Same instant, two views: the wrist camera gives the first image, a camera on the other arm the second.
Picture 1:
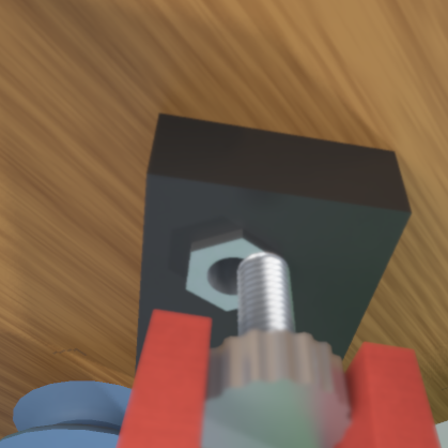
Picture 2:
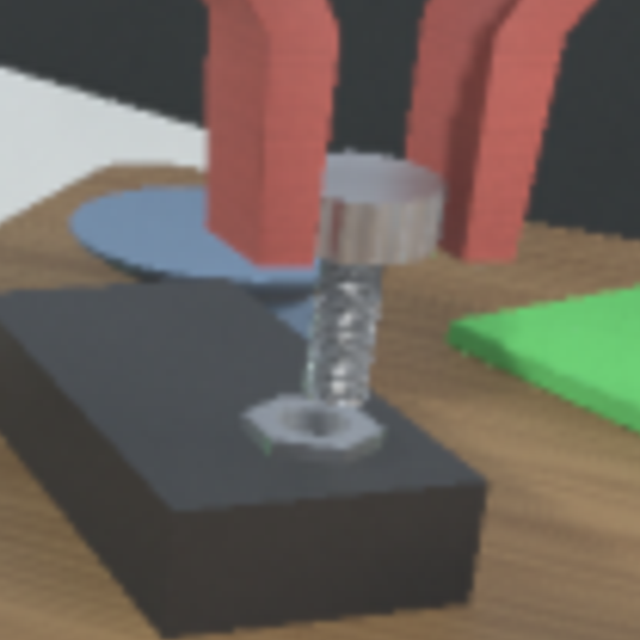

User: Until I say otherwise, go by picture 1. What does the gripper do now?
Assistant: Tilt the grasped screw's back end 3 degrees farther from the camera, pivoting on its leading end. Move the grasped screw 5 mm left and 10 mm farther from the camera. Then slide it straight in.
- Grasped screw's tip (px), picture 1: (263, 270)
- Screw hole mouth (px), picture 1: (234, 276)
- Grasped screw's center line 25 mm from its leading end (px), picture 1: (271, 406)
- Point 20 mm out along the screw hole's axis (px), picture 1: (230, 371)
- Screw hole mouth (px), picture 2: (313, 421)
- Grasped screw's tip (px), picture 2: (334, 394)
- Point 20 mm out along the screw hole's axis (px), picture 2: (331, 275)
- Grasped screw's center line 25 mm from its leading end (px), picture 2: (359, 202)
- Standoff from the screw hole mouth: 8 mm
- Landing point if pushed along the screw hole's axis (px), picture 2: (327, 454)
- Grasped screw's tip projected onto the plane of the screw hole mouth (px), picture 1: (262, 235)
